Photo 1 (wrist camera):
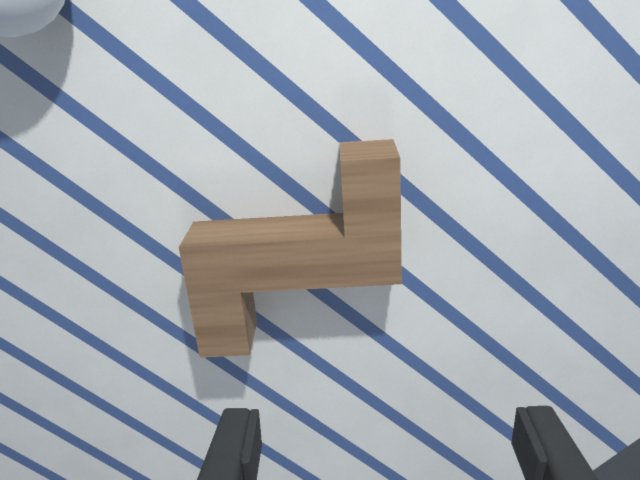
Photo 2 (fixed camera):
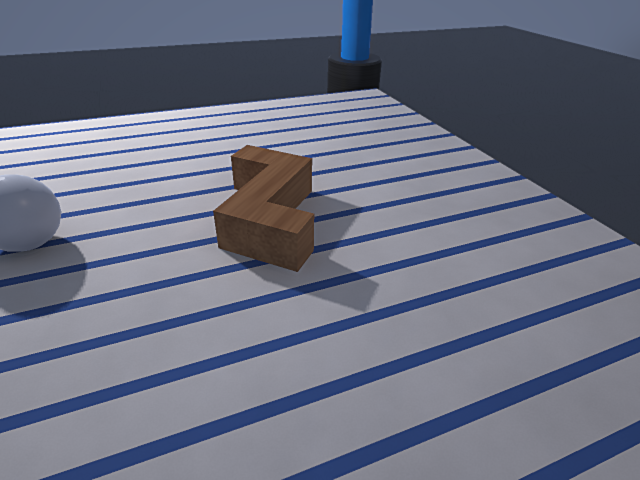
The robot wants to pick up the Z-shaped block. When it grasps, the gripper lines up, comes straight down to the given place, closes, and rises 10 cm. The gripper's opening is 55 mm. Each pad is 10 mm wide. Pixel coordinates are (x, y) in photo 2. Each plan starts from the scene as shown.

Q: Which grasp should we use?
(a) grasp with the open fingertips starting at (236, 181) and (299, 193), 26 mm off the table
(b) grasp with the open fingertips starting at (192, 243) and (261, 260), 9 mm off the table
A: (a)

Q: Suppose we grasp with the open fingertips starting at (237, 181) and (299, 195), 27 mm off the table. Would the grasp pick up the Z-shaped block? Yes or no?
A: Yes

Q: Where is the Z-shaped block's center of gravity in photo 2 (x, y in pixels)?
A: (268, 199)

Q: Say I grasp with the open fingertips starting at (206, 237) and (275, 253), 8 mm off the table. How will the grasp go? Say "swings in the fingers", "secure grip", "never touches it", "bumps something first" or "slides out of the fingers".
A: bumps something first

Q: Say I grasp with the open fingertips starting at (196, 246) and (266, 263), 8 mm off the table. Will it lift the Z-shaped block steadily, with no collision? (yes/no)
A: no

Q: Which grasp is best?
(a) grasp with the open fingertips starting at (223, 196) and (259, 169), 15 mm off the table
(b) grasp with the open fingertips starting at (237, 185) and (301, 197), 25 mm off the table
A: (b)
